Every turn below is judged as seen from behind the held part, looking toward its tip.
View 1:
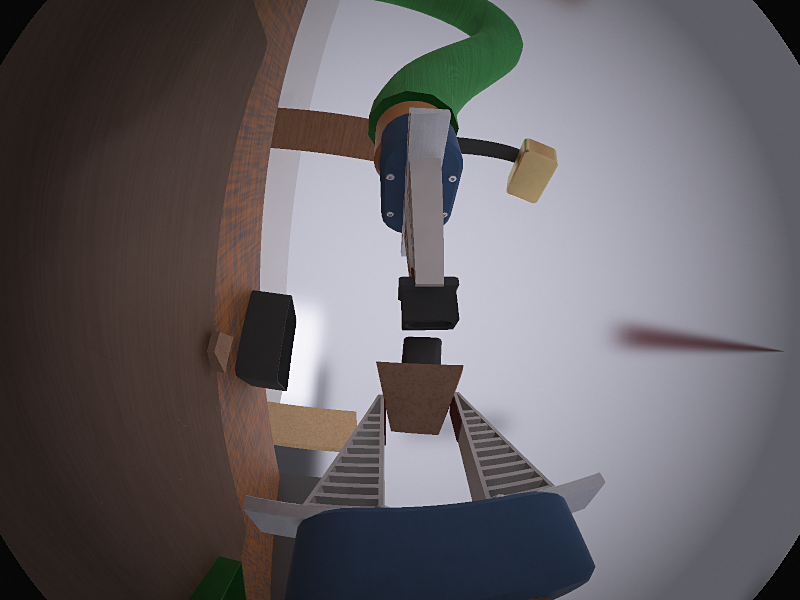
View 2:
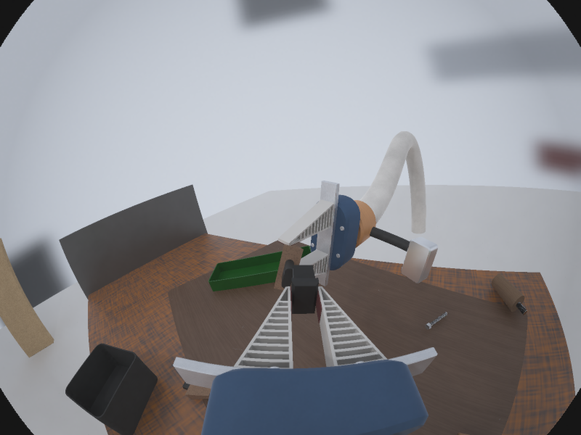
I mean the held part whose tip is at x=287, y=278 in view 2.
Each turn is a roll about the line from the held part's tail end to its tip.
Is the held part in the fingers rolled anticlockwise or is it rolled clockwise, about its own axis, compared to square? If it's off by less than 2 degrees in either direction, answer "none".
Anticlockwise

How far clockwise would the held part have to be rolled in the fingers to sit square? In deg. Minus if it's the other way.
11
